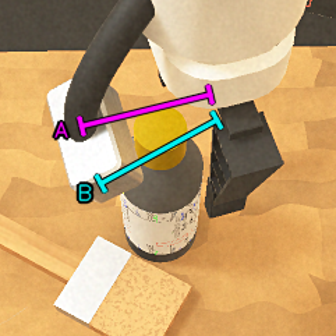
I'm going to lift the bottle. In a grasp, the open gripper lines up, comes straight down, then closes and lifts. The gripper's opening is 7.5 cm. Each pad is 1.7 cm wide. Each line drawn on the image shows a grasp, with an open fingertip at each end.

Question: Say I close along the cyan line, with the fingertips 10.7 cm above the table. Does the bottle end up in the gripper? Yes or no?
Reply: Yes
